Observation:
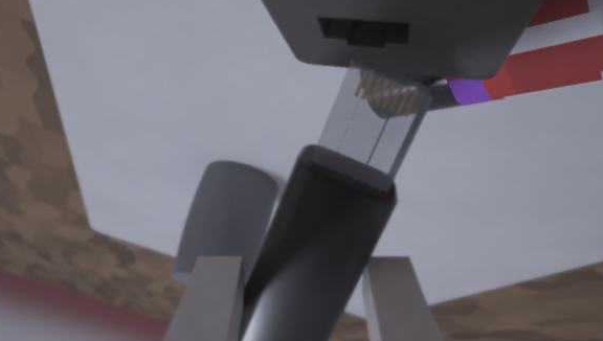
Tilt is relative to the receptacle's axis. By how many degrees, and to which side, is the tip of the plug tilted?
15° to the right
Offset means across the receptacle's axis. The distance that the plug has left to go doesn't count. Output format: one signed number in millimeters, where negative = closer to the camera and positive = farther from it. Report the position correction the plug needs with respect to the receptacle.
-0.7
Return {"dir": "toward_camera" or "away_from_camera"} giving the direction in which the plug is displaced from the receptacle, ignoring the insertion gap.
{"dir": "away_from_camera"}
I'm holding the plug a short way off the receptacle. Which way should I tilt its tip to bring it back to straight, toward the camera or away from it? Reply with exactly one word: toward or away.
away
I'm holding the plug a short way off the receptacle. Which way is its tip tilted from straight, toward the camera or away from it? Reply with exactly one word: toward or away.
toward
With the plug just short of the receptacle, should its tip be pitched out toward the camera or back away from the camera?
Back away from the camera
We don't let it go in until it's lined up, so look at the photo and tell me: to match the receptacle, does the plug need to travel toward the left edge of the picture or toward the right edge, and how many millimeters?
Toward the left edge, 4.7 mm
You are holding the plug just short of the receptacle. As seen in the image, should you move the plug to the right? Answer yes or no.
No
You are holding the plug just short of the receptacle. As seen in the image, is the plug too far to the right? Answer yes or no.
Yes
